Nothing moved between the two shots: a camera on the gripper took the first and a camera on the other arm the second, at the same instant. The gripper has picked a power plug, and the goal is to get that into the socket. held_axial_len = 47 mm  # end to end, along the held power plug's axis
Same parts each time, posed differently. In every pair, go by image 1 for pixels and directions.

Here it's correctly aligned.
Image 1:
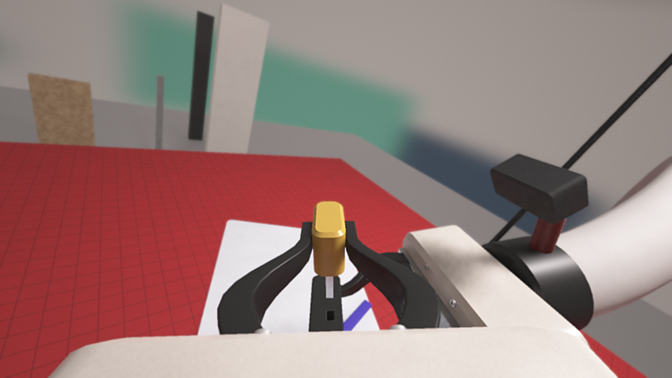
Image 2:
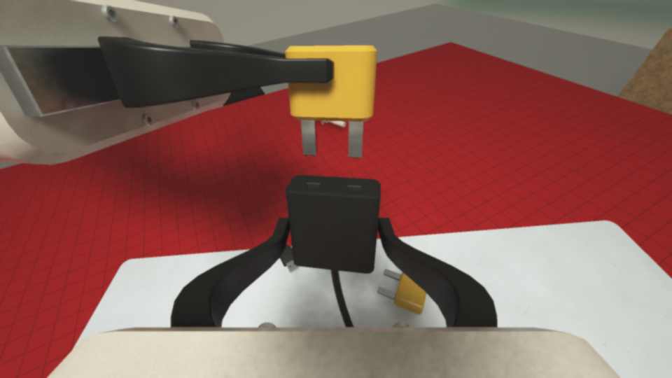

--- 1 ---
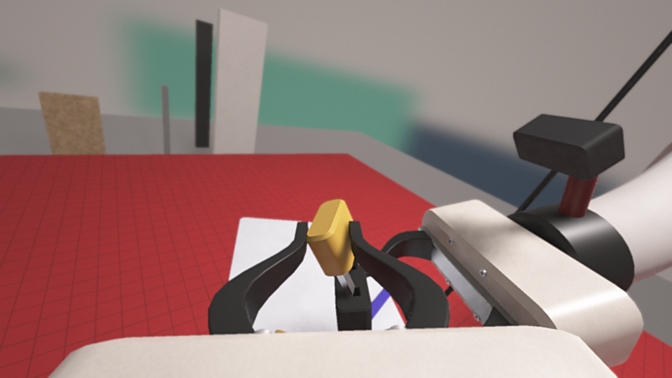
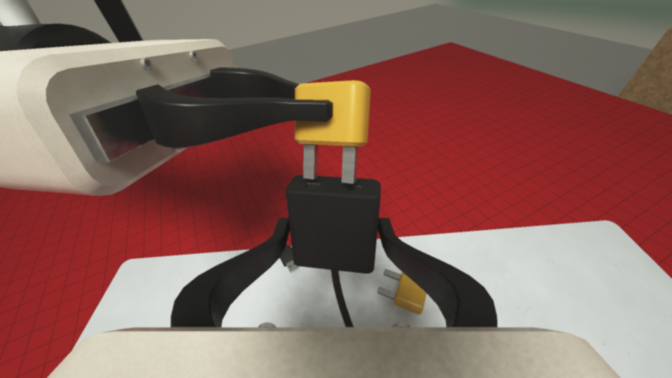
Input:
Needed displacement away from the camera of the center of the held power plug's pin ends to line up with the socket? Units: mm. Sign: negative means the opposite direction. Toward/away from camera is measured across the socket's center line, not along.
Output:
2.1

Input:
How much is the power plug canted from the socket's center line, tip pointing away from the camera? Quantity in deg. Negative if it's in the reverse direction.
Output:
1

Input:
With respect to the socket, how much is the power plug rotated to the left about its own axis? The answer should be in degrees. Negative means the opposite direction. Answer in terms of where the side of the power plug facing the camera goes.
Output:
16
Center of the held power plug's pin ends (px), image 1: (354, 276)
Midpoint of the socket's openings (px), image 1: (354, 277)
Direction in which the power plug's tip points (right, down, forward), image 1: [0.38, 0.84, 0.39]

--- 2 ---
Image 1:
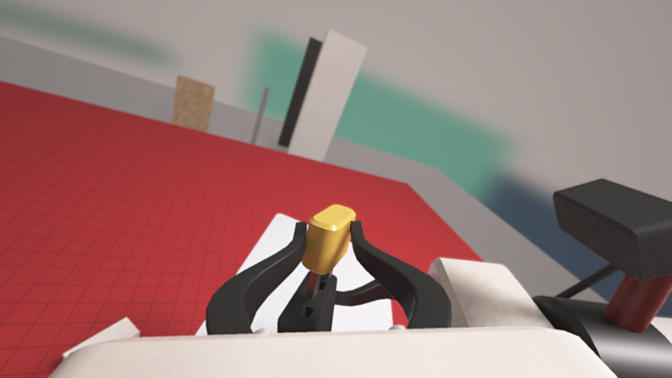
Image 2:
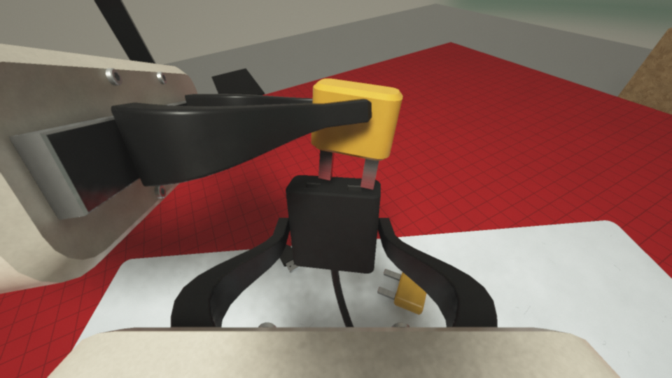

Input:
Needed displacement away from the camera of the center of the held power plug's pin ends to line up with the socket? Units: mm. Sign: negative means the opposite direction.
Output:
-6.3

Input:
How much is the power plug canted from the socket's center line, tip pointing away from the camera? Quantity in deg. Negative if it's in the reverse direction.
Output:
-5

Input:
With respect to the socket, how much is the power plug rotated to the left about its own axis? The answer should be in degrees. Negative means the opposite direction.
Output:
6
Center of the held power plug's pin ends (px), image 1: (319, 285)
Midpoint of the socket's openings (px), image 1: (314, 297)
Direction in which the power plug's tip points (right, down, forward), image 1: [-0.19, 0.95, 0.26]
